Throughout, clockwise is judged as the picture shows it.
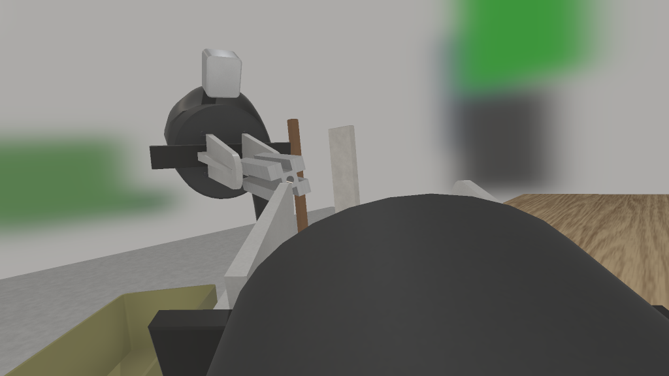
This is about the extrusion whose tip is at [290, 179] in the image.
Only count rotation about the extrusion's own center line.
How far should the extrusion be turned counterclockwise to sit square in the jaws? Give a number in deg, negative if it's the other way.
-13
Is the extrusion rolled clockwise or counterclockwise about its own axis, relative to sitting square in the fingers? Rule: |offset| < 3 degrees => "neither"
counterclockwise
